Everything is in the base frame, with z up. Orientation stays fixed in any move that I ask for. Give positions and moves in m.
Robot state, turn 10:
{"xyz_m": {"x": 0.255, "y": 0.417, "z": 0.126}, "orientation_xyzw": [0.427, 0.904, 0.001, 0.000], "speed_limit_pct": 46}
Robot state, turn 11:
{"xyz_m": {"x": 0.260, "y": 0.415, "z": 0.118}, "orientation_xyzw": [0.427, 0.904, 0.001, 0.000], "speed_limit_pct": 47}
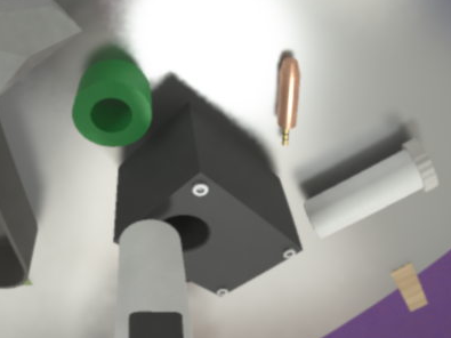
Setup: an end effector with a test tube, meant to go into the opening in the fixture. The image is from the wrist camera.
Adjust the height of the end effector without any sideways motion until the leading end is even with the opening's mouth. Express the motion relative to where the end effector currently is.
{"x": 0.000, "y": 0.000, "z": -0.015}
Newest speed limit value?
47%
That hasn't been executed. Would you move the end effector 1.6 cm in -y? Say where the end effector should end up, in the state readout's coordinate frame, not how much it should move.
{"x": 0.260, "y": 0.399, "z": 0.118}
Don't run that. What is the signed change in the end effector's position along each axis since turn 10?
{"x": 0.005, "y": -0.002, "z": -0.008}
